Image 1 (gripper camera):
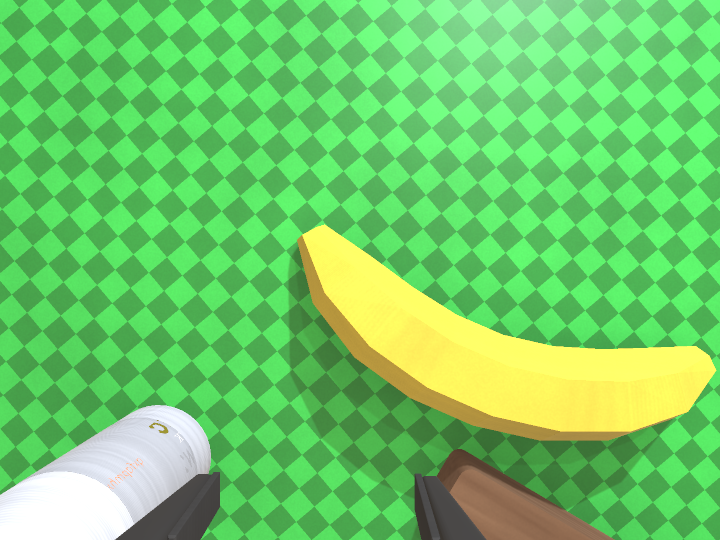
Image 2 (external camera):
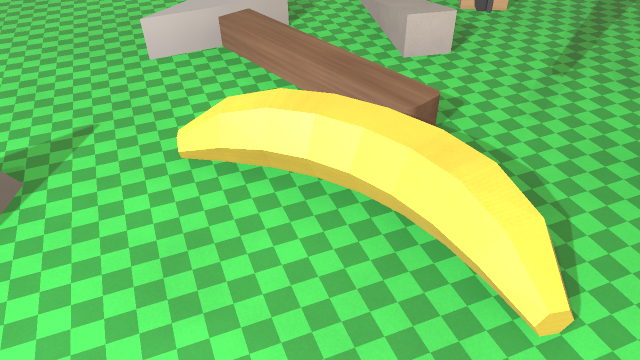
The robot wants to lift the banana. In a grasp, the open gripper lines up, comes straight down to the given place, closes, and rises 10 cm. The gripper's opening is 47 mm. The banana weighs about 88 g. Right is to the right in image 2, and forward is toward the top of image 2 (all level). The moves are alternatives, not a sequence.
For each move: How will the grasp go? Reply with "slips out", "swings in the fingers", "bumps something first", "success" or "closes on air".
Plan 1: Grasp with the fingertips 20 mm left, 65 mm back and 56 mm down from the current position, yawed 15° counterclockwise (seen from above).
slips out
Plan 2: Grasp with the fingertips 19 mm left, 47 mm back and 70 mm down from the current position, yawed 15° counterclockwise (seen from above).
bumps something first
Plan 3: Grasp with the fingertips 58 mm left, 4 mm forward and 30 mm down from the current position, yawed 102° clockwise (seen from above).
closes on air
